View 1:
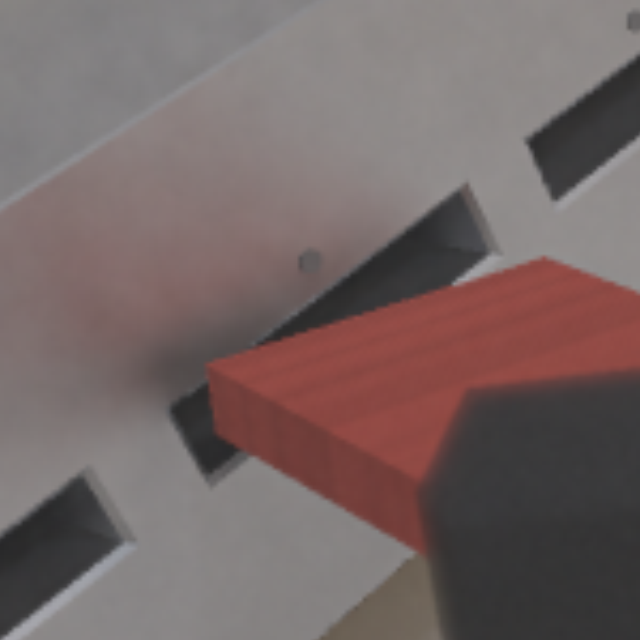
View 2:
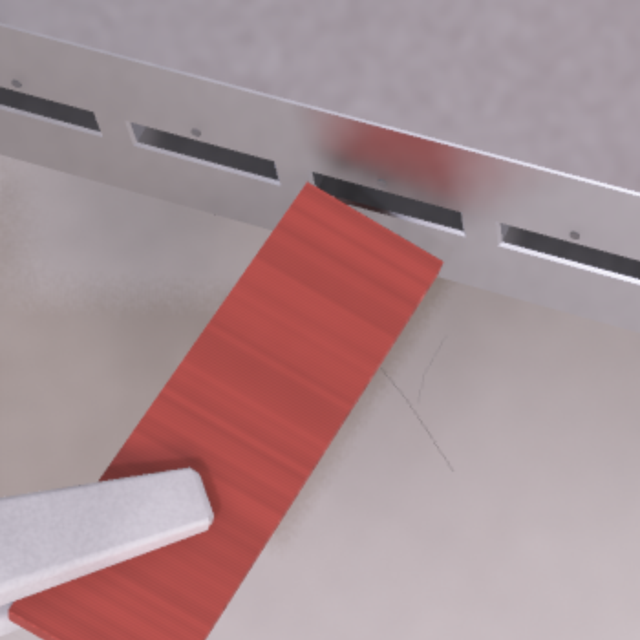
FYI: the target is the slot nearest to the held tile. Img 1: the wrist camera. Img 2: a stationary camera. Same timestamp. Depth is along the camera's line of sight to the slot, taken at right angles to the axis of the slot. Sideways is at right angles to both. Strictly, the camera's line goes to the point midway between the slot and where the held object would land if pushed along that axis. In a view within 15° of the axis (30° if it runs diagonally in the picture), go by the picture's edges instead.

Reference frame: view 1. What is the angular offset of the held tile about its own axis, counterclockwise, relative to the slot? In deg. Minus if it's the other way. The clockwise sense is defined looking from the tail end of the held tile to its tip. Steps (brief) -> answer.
Across its tip, its midline runs from (383, 306) to (392, 373)
Matched to the slot, that would run from (373, 311) to (402, 368)
So it's rolled about 18° clockwise
Answer: -18
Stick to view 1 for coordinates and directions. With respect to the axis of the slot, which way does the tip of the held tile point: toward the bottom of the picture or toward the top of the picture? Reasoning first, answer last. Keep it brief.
Tip at (388, 340)
10 mm back along its center line: (453, 370)
If it were straight, that would be at (464, 357)
The difference has a component of 15.6 px toward the bottom of the picture
At about 12.96 px/mm, that's 15.6 / 12.96 = 1.2 mm
Its tail end leans asin(1.2 / 10) = 7° that way, so its tip points toward the top of the picture
Answer: up
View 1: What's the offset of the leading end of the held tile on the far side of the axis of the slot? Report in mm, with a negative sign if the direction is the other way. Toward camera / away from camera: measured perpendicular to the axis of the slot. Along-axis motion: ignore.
+0.1
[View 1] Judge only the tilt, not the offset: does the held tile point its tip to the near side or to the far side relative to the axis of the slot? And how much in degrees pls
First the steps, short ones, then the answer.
Tip at (388, 340)
10 mm back along its center line: (453, 370)
If it were straight, that would be at (464, 357)
The difference has a component of 6.3 px to the near side
At about 10.32 px/mm, that's 6.3 / 10.32 = 0.6 mm
Its tail end leans asin(0.6 / 10) = 3° that way, so its tip points to the far side
Answer: 3° to the far side
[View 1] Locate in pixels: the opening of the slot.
(344, 327)
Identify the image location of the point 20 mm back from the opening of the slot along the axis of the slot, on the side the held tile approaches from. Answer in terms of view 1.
(496, 361)
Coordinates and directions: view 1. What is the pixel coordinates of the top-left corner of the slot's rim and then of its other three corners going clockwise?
(174, 410), (465, 191), (495, 254), (213, 477)
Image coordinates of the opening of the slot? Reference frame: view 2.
(386, 203)
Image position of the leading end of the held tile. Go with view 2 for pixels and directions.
(373, 227)
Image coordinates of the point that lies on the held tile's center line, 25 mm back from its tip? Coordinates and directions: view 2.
(306, 327)
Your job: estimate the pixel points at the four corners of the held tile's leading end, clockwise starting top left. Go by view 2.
(307, 181), (444, 261), (439, 273), (304, 194)
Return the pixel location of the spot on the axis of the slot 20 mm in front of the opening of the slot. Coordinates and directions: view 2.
(345, 283)
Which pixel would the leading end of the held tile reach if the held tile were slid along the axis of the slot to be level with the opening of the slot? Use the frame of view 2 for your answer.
(385, 203)
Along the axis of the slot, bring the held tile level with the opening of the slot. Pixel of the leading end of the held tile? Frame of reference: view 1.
(344, 330)
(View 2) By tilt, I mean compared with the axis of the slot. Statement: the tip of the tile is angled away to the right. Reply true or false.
true
